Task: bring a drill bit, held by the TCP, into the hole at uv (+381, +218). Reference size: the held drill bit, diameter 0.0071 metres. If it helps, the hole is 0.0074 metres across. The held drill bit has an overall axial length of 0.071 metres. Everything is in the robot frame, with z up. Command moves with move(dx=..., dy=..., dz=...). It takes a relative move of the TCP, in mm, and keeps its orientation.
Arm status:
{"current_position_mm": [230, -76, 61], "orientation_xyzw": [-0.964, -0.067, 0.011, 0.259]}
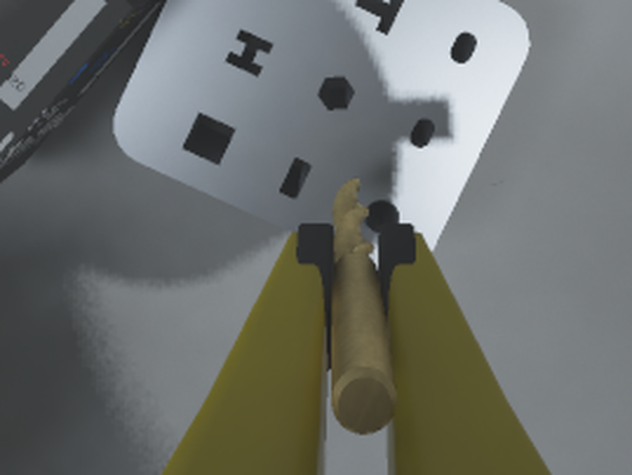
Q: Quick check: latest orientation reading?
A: [-0.964, -0.067, 0.011, 0.259]
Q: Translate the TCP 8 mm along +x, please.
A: move(dx=8, dy=0, dz=0)
